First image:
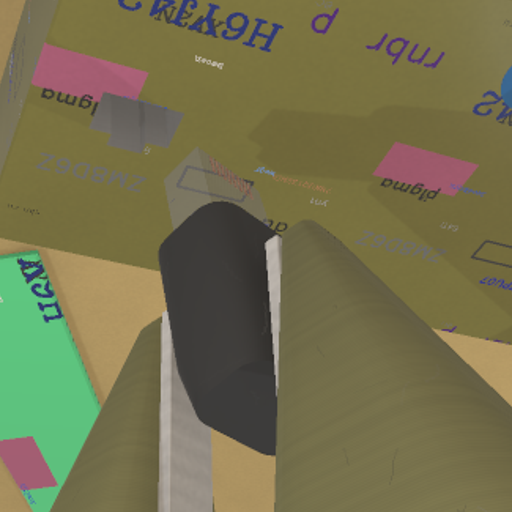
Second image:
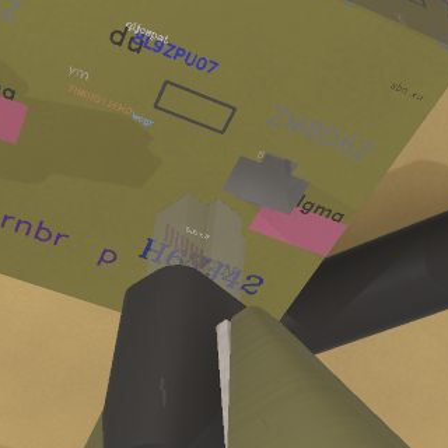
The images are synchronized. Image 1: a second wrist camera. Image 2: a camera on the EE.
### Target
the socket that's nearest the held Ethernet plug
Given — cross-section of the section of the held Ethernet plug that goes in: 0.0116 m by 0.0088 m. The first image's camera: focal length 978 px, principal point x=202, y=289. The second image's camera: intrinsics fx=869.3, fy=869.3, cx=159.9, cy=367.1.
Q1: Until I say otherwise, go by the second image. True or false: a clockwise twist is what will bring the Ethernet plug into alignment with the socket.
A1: False

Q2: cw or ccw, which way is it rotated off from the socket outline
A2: cw

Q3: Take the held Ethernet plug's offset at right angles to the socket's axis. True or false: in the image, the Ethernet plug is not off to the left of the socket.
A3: False

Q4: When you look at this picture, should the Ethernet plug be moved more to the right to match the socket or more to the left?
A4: right

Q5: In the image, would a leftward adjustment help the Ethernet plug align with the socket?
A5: No

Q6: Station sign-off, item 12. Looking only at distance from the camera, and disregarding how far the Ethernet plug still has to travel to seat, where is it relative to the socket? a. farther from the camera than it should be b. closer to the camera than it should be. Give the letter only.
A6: b

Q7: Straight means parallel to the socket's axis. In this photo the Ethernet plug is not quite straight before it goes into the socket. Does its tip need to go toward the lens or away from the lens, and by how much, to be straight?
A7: Away from the lens, 8°

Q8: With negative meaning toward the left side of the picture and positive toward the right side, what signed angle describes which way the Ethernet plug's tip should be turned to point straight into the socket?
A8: -5°

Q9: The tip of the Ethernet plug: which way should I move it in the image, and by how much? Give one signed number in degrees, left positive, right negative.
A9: 5°

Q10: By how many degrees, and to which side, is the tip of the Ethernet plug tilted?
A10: 5° to the right
